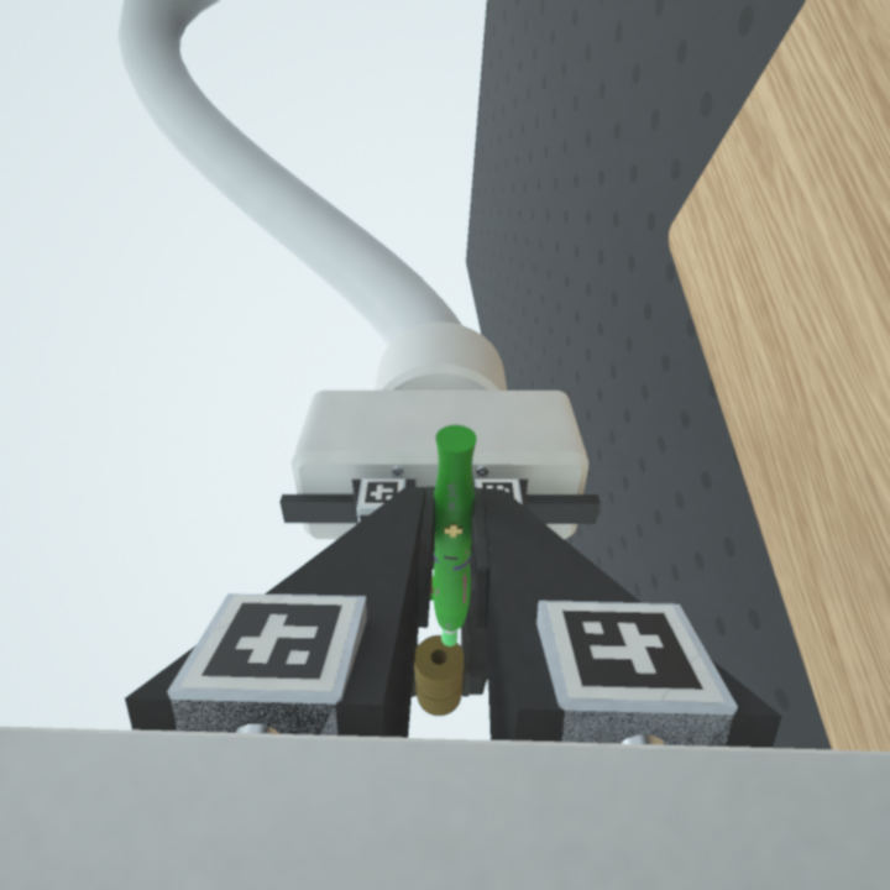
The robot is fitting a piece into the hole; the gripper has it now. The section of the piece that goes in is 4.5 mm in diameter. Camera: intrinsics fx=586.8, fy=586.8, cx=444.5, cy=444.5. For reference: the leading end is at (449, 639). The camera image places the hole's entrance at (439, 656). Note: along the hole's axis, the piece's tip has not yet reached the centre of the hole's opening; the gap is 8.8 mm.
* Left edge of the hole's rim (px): (430, 656)
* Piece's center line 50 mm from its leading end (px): (453, 525)
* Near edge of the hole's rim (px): (438, 664)
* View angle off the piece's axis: 30°
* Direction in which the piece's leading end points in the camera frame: [-0.01, 0.74, 0.67]
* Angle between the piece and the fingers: 69°
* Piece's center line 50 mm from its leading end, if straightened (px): (451, 522)
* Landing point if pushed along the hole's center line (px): (449, 655)
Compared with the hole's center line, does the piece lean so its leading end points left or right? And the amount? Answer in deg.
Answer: 0°
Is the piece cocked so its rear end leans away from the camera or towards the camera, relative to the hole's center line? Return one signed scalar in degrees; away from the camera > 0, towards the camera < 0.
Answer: -1
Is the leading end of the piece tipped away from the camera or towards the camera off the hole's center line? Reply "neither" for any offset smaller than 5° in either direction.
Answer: neither
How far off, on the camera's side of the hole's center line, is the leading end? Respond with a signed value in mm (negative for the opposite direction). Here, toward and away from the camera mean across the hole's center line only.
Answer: -1
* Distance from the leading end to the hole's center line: 3 mm
